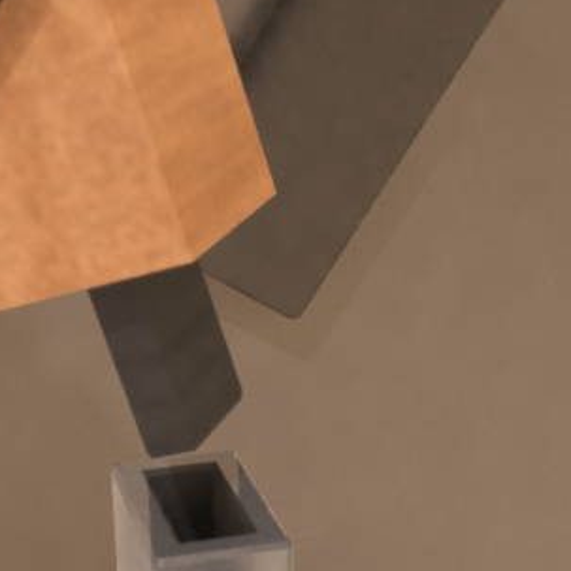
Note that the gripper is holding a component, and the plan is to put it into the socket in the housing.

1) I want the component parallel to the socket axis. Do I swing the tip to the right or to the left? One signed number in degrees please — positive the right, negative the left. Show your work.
Tip at (198, 427)
20 mm back along its center line: (101, 151)
If it were straight, that would be at (189, 141)
The difference has a component of 89.4 px to the left
At about 15.41 px/mm, that's 89.4 / 15.41 = 5.8 mm
Its rear end leans asin(5.8 / 20) = 17° that way, so its tip points to the right
Final answer: -17

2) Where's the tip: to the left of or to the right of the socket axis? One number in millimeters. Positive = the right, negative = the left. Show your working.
Tip at (198, 427), socket at (197, 500)
Gap along the axis ≈ 5.5 mm
Pushed straight in, it lands at (201, 498)
Its miss has a component of 3.8 px to the right
Scale that way ≈ 13.94 px/mm
Offset = 3.8 / 13.94 = 0.3 mm
Final answer: 0.3

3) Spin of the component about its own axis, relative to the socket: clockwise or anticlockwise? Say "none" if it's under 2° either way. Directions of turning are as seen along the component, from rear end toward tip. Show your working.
Across its tip, its midline runs from (177, 431) to (219, 423)
Matched to the socket, that would run from (176, 436) to (220, 419)
So it's rolled about 34° clockwise
Final answer: Clockwise

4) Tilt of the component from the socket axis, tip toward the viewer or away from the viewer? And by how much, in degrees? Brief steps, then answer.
If it were straight, the component would be seen about 67° from end-on
It's seen about 74° from end-on
Its rear end leans 74 - 67 = 7° away from the viewer, so its tip points toward the viewer
Final answer: 7° toward
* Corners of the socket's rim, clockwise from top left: (147, 471), (211, 463), (251, 531), (181, 540)
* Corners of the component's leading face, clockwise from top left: (201, 406), (242, 398), (195, 450), (152, 459)
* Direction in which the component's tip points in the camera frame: [0.31, 0.89, 0.34]
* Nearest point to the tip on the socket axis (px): (194, 429)
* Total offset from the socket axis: 0.4 mm
